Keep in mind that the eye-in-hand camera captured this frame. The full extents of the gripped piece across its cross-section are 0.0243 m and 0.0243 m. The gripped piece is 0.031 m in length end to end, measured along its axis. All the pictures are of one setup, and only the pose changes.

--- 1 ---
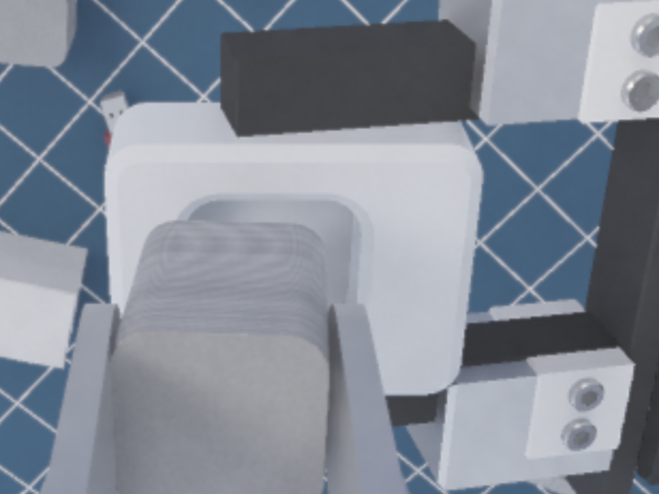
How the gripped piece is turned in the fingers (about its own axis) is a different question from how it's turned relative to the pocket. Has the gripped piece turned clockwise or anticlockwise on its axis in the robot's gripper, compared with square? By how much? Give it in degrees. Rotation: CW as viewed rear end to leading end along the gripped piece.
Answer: clockwise, 0.1 degrees
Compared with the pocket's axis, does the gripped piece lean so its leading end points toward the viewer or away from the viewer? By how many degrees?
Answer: away, 2.8 degrees
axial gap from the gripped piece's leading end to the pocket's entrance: 14.4 mm

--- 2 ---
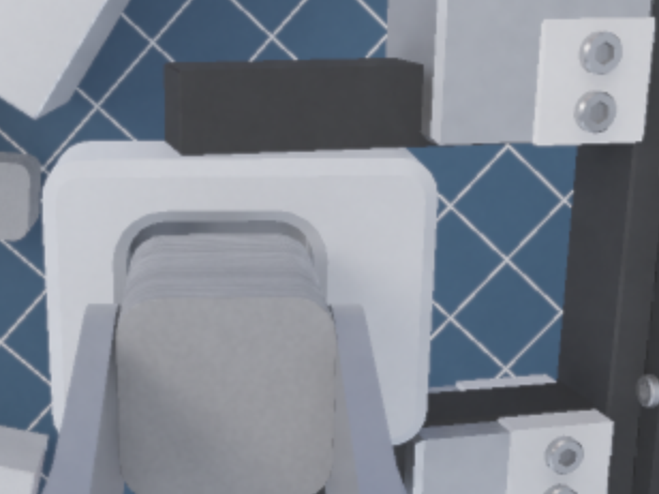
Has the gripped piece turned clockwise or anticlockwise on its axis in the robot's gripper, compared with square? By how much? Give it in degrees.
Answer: anticlockwise, 0.2 degrees
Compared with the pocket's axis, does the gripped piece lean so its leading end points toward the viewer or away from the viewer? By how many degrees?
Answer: away, 0.1 degrees
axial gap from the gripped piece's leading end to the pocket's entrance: 2.6 mm

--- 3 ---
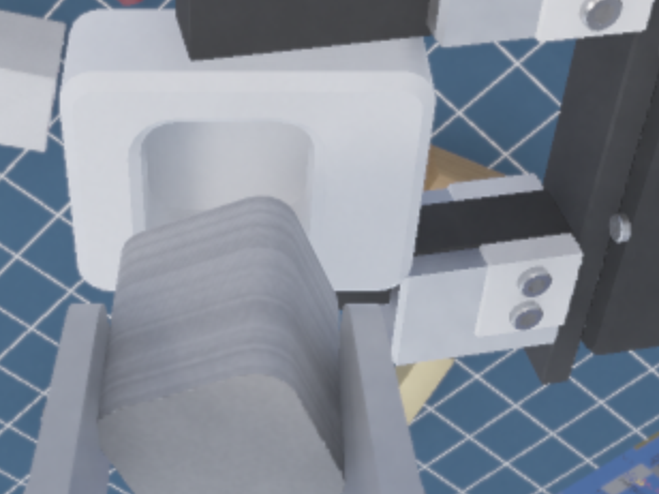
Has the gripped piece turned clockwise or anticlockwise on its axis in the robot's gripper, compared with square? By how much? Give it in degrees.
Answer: anticlockwise, 23.6 degrees
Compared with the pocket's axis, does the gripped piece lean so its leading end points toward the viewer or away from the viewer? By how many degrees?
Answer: away, 1.2 degrees
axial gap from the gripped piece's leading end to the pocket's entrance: 24.6 mm

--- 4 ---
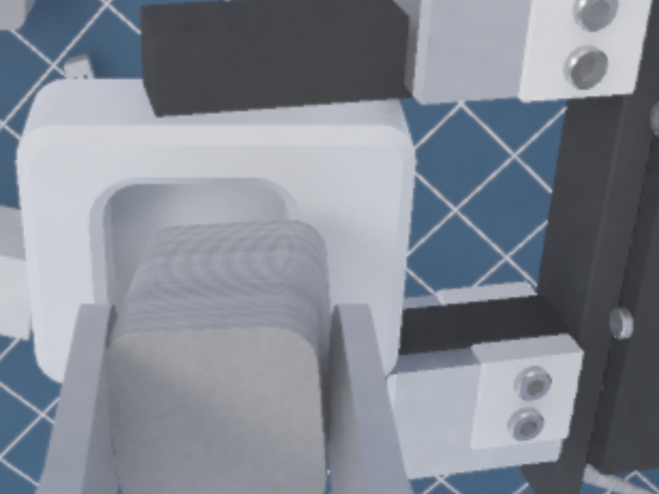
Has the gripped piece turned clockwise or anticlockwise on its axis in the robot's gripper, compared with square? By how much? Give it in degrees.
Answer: anticlockwise, 5.8 degrees
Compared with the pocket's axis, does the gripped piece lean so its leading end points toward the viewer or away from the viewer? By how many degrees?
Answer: away, 5.5 degrees
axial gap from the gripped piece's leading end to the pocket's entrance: 7.6 mm

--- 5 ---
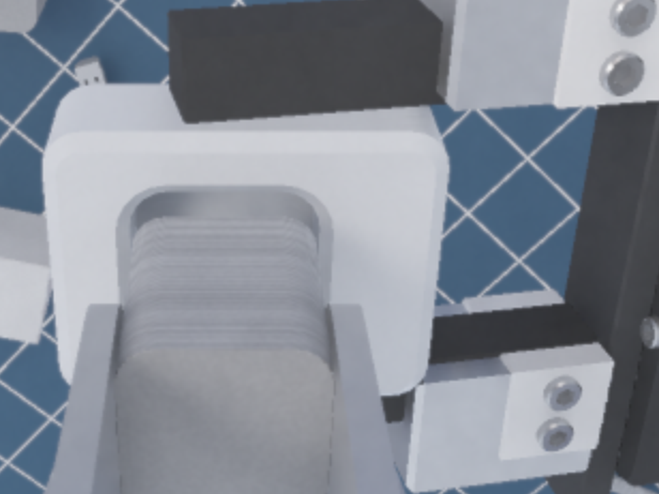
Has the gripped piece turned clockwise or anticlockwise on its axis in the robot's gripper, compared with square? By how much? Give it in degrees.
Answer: 0.0 degrees
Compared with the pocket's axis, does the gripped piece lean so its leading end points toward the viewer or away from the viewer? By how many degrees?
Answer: 0.0 degrees
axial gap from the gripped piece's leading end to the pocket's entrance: 4.1 mm

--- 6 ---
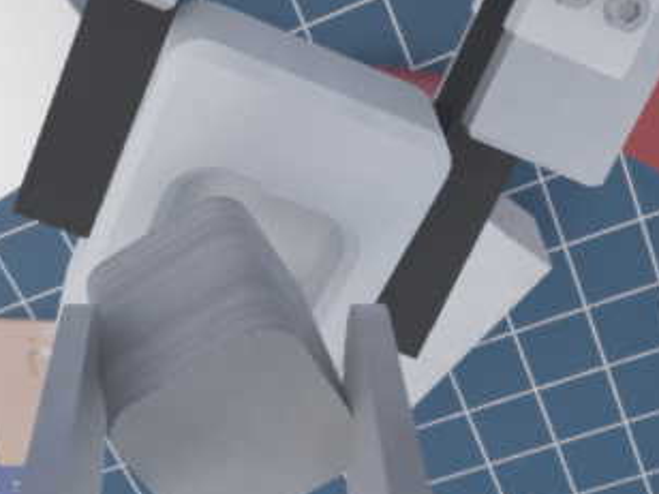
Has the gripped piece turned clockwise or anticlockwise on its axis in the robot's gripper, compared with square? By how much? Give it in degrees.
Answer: anticlockwise, 30.4 degrees
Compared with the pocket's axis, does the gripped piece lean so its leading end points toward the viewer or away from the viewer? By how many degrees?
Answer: toward, 1.3 degrees
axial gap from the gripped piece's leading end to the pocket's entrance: 10.2 mm

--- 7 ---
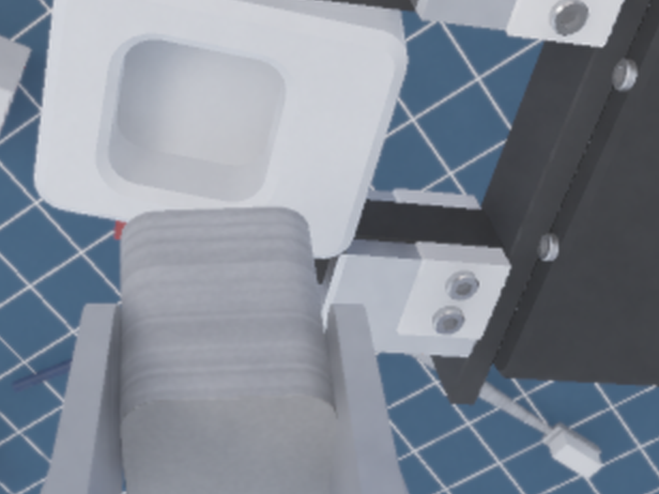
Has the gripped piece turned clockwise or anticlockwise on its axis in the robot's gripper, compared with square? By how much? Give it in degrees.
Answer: anticlockwise, 0.1 degrees
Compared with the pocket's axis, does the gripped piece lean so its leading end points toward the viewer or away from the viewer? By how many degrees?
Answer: toward, 7.9 degrees
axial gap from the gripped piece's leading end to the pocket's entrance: 37.2 mm

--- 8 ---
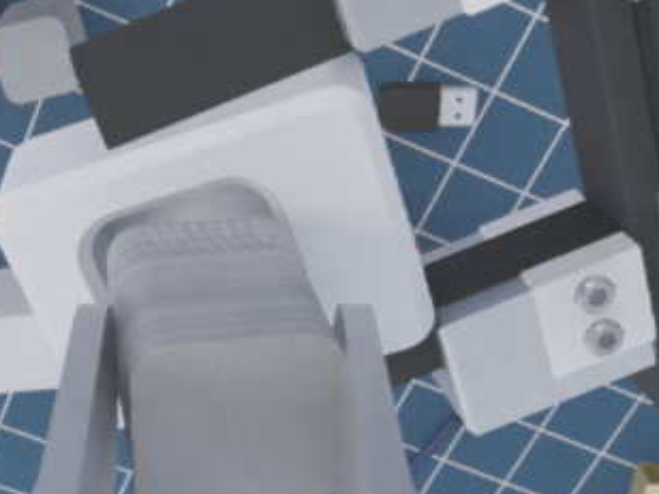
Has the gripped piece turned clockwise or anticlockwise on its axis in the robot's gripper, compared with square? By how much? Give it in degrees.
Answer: anticlockwise, 0.2 degrees
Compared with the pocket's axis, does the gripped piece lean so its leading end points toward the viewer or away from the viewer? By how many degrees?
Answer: away, 3.2 degrees
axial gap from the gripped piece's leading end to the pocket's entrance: 4.5 mm
